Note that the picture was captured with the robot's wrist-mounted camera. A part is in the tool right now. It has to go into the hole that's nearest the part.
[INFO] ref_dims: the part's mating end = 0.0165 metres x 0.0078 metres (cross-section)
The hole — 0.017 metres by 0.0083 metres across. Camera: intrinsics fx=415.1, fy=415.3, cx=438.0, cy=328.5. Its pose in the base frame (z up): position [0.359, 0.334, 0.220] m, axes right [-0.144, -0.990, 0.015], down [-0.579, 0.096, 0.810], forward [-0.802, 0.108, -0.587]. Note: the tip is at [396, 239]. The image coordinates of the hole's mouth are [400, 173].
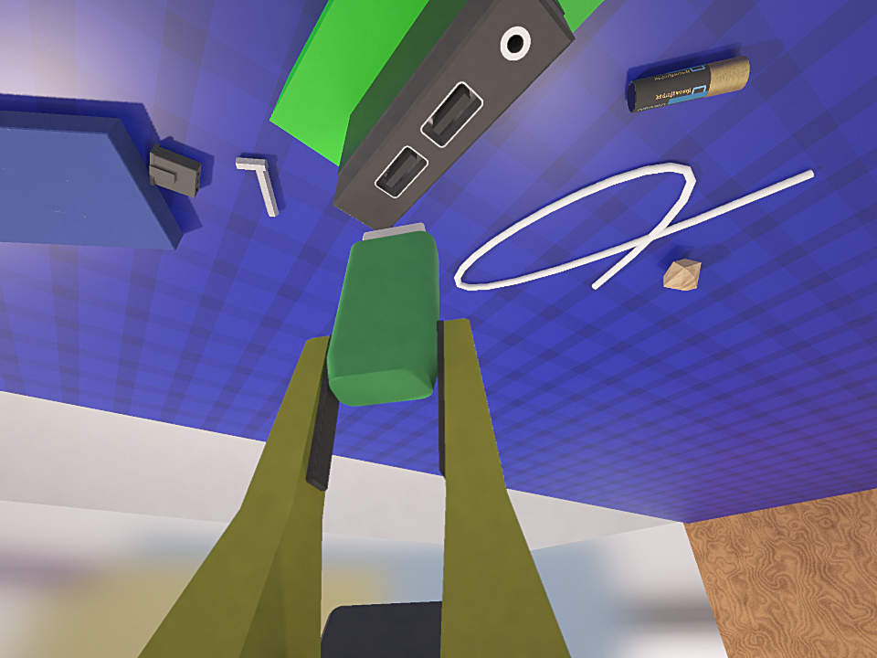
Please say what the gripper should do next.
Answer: Tilt the part's rear end 6° away from the viewer, pivoting on its tip. Roll it 38° anticlockwise, as seen from its rear end. Then guide it straight in.
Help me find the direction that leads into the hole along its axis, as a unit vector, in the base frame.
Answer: [0.00, 0.00, -1.00]
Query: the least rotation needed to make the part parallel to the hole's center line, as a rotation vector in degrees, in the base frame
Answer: [-1, -6, 0]
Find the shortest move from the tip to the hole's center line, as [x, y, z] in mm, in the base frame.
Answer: [0.0, 0.0, 0.0]
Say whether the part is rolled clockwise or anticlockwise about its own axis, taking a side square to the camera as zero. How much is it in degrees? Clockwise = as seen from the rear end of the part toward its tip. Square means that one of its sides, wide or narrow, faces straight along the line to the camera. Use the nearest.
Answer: anticlockwise, 20°
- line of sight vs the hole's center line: 34°
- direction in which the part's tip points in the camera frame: [-0.01, -0.74, 0.67]
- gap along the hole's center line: 29.9 mm
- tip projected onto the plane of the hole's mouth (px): [400, 173]
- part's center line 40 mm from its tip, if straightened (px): [388, 367]
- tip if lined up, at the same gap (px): [396, 239]
